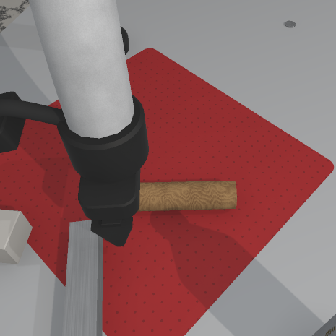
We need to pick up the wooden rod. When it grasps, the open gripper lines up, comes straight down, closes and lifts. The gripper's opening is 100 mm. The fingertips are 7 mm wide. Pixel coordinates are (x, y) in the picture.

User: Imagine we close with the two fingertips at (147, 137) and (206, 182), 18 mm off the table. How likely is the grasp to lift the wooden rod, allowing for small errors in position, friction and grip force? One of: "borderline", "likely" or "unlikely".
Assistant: unlikely
